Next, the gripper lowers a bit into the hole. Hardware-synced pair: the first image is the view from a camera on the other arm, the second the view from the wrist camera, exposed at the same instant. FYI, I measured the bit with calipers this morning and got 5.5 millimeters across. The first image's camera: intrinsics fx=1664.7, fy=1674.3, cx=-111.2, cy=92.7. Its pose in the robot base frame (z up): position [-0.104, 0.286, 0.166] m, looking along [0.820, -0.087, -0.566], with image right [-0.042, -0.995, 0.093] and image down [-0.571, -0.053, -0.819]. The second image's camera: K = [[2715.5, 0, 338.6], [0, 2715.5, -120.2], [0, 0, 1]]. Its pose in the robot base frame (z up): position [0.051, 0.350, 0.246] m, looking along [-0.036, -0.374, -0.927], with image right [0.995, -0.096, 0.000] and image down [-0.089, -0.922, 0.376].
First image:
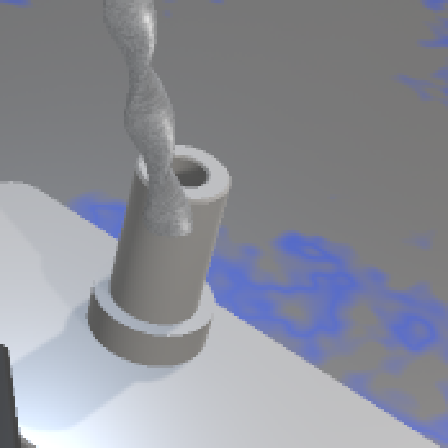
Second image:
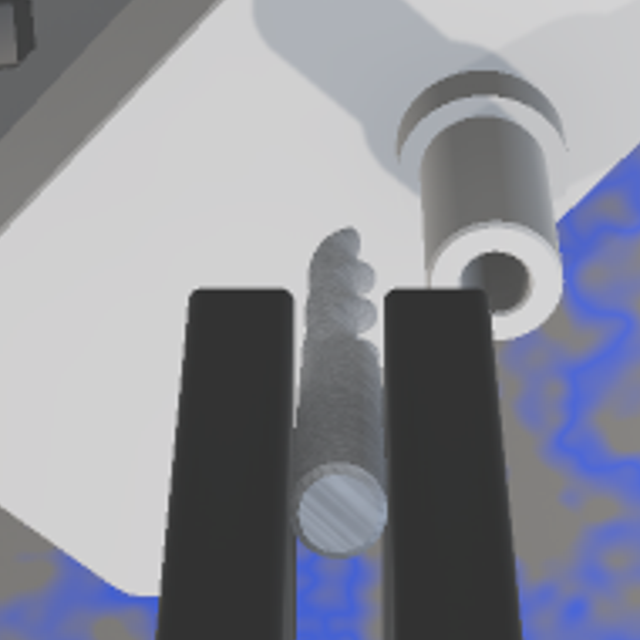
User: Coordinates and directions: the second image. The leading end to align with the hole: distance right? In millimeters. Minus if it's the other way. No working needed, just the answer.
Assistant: 12.5
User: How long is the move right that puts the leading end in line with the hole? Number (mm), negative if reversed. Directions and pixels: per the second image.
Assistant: 12.5
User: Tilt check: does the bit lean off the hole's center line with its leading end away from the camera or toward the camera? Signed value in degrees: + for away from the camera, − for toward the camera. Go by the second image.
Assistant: 19
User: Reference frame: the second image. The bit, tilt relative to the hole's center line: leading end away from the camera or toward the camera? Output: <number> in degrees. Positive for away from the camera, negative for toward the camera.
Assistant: 19
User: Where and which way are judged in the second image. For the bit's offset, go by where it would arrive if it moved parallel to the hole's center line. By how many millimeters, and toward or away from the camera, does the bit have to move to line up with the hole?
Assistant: 3.7 mm away from the camera.
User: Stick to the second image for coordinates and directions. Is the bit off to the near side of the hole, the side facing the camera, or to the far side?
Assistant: near
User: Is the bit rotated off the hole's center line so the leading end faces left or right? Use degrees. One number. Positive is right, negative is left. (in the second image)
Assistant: -1
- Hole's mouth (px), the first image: [183, 171]
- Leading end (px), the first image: [169, 229]
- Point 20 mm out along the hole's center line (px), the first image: [218, 29]
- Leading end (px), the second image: [342, 258]
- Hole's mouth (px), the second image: [494, 284]
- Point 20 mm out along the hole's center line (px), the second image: [508, 418]
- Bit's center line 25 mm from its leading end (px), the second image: [341, 324]
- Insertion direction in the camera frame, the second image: [0.00, -0.38, 0.93]
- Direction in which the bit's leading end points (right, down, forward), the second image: [0.00, -0.05, 1.00]
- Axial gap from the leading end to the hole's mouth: 1.0 mm
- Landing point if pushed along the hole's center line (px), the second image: [342, 252]
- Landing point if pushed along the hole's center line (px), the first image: [167, 235]
